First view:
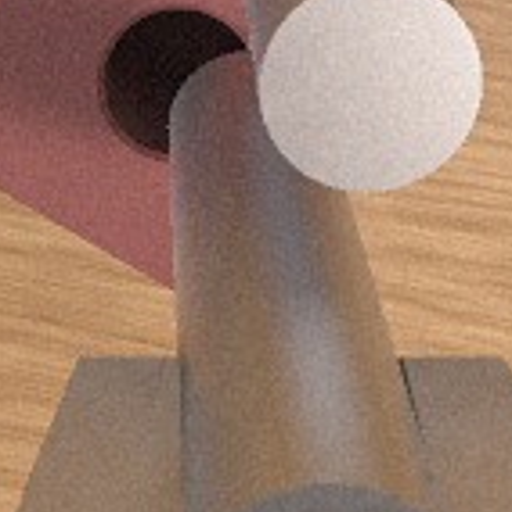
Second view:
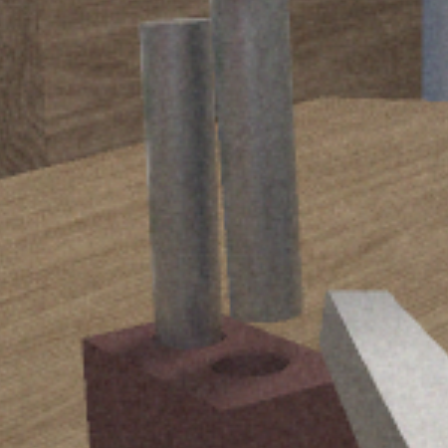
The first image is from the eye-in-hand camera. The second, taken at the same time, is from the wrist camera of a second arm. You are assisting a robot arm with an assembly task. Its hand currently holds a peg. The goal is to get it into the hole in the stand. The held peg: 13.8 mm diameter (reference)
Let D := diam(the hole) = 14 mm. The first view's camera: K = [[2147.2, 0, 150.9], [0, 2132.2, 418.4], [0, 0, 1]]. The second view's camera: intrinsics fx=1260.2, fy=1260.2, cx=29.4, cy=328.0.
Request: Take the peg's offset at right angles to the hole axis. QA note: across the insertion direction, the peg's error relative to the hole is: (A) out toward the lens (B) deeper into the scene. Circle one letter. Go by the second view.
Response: B
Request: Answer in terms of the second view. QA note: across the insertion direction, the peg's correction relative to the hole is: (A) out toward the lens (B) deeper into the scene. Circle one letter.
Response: A
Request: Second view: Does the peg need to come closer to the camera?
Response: Yes.
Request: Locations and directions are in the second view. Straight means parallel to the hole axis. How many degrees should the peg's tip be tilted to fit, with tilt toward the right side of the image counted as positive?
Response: -2°
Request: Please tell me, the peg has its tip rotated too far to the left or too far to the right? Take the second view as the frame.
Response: Too far to the right.
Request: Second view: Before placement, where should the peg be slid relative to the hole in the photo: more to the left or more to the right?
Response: It should be slid more to the left.
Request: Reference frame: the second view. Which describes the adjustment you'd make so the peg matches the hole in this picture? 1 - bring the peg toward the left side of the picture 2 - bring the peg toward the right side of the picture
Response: 1
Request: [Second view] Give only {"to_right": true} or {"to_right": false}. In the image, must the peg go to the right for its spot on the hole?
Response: {"to_right": false}
